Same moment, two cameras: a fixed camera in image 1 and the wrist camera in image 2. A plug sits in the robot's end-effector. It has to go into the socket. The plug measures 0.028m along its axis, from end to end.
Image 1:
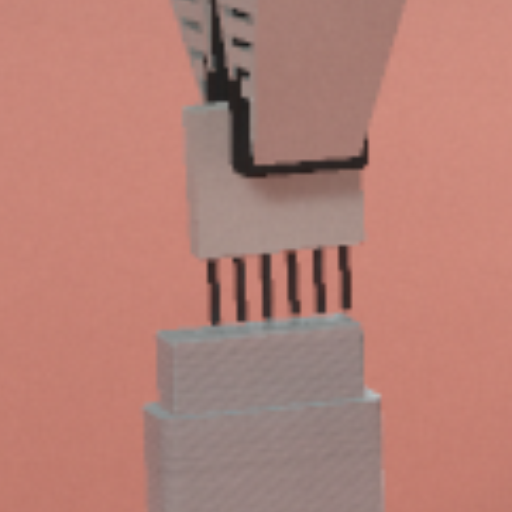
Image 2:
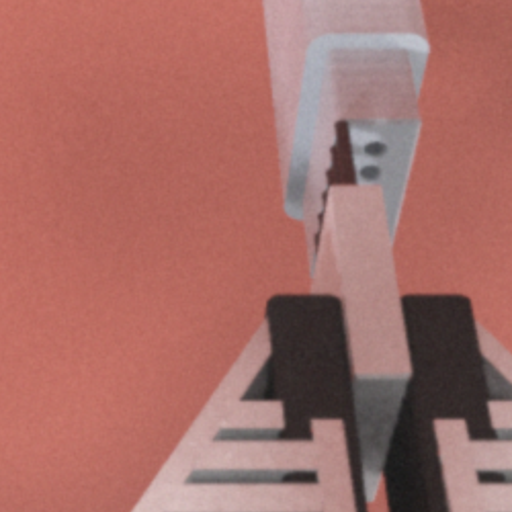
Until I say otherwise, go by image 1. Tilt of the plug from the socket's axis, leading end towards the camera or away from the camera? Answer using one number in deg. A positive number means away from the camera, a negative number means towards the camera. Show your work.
If it were straight, the plug would be seen about 79° from end-on
It's seen about 79° from end-on
Its back end leans 79 - 79 = 0°
=> 0

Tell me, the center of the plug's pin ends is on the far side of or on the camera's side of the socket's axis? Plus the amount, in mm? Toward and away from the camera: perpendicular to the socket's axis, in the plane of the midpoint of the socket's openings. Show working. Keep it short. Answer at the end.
Image 1: leading end at (281, 316), socket at (258, 326)
Image 2: leading end at (330, 183), socket at (362, 207)
Let g be the gap along the axis, d the offset away from image 1's camera, and s the offset to the right in image 1
s ≈ 3.0 mm
In image 1 it looks 1.2 mm out along the axis: 0.98 g + 0.19 d = 1.2
In image 2 it looks -2.7 mm across the axis (right is positive): -0.88 d + 0.48 s = -2.7
Solving: g = 0.3 mm, d = 4.7 mm
=> 4.7 mm to the far side

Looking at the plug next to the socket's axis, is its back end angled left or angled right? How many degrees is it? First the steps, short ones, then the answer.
Leading end at (281, 316)
10 mm back along its center line: (277, 239)
If it were straight, that would be at (278, 239)
The difference has a component of 1.1 px left
At about 7.86 px/mm, that's 1.1 / 7.86 = 0.1 mm
Its back end leans asin(0.1 / 10) = 1° that way, so its leading end points right
=> 1 degree left
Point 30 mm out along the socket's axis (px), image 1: (249, 92)
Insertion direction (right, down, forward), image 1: [0.04, 0.99, 0.13]
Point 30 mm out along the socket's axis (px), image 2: (403, 483)
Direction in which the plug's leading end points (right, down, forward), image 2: [-0.01, -0.76, 0.65]
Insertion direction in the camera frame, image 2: [0.00, -0.74, 0.67]
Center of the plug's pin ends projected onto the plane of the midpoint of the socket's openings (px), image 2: (330, 180)
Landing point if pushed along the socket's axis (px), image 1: (281, 318)
